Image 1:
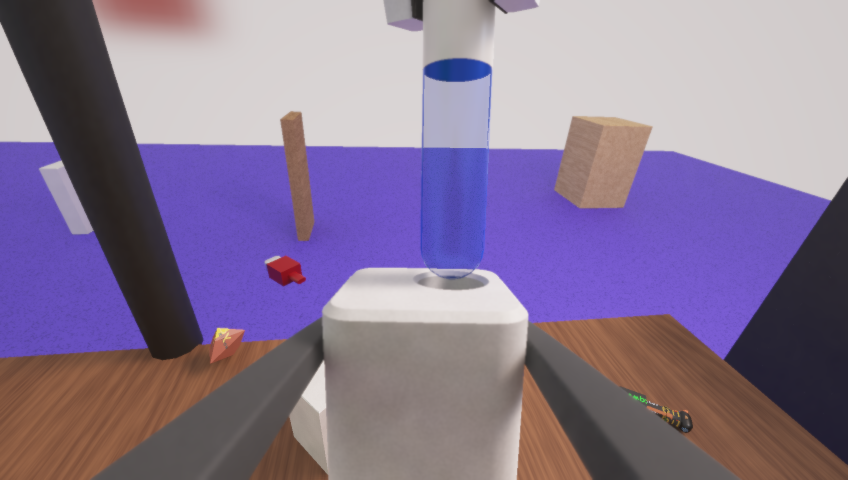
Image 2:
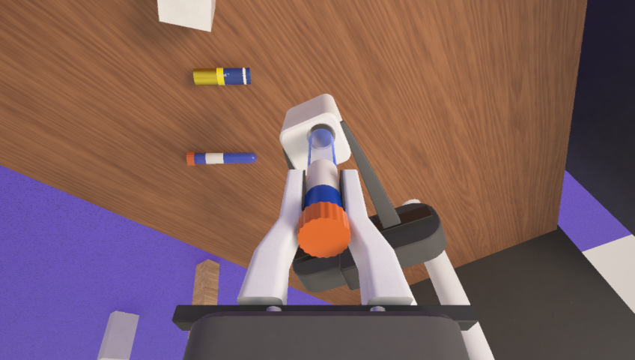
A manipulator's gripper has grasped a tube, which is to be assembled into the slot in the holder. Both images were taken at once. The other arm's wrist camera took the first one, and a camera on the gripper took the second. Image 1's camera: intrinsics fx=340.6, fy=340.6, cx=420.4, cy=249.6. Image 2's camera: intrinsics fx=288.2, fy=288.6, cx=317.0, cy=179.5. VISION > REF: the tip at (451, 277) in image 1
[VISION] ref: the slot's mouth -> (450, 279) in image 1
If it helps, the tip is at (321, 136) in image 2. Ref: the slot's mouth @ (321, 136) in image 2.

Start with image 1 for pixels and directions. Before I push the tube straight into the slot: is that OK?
Yes. It's lined up and straight, so slide it straight in.
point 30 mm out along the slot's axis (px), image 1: (454, 170)
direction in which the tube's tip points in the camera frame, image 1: [-0.01, 0.98, 0.17]
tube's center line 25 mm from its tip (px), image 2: (321, 151)
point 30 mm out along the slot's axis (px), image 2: (321, 154)
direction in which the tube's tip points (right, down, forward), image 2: [0.00, -0.51, 0.86]
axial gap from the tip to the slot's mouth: 0.4 mm
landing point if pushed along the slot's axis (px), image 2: (321, 136)
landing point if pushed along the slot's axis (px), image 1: (451, 279)
